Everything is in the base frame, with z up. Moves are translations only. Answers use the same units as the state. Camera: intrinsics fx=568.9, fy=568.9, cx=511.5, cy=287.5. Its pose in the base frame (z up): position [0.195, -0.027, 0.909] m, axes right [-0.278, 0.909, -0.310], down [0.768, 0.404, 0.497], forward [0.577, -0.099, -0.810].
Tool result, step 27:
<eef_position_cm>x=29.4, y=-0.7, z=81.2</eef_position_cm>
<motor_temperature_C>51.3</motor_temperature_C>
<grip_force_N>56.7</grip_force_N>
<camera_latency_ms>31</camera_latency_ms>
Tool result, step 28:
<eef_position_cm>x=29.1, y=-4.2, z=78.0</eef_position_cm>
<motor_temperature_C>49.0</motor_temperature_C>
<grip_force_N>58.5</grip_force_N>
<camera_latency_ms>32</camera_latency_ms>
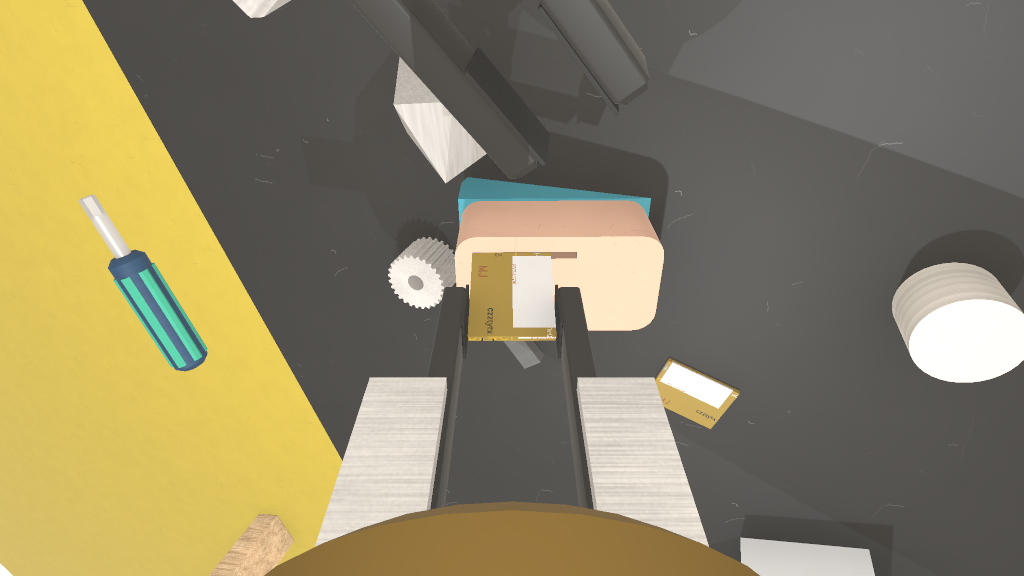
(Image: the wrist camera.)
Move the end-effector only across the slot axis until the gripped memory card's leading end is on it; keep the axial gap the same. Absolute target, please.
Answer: x=29.4, y=-3.2, z=77.7
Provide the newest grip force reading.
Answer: 58.5 N
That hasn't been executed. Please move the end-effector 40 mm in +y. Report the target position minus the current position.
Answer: x=0.0, y=4.0, z=0.0
